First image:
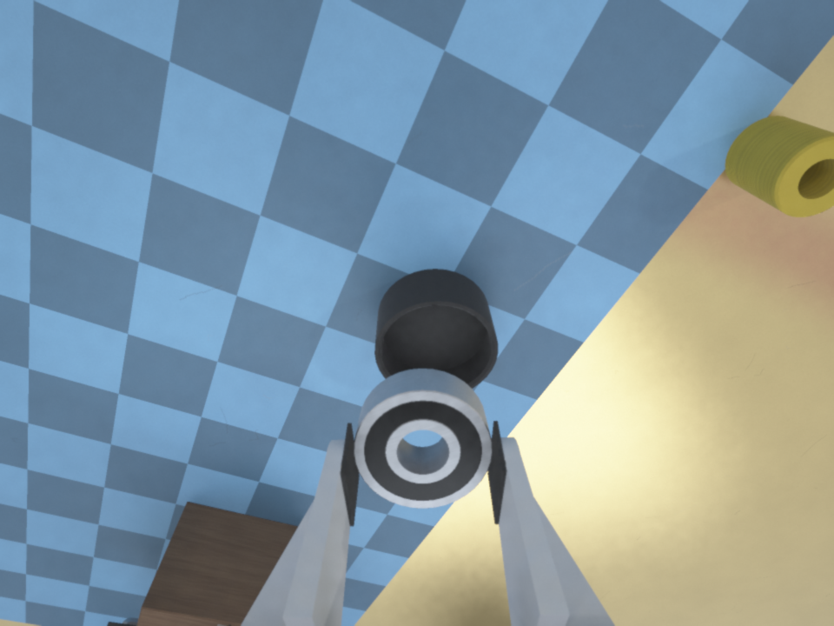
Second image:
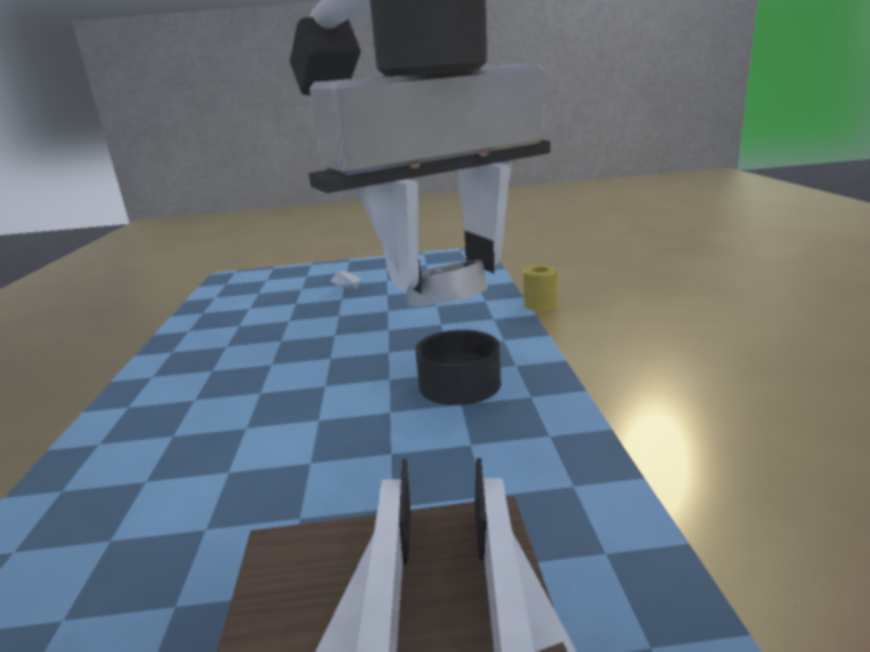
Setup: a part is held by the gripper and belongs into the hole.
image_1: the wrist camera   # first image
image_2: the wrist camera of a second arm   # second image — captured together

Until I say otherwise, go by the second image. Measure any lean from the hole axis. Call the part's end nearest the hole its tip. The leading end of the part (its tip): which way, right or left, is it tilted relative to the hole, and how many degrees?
Right, 8.0°

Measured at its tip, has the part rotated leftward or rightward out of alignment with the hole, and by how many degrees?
Rightward, 8.0°

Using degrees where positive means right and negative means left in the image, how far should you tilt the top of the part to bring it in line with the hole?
8.0°

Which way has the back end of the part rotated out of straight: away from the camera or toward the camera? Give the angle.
Away from the camera, 12.3°

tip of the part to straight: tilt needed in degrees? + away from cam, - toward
+12.3°

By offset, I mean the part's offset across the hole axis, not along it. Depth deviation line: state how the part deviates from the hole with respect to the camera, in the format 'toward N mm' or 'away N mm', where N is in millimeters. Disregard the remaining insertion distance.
toward 6.4 mm

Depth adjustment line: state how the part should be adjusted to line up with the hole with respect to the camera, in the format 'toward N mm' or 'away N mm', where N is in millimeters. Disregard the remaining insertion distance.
away 6.4 mm

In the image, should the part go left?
No

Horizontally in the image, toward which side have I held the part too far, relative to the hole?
The left.
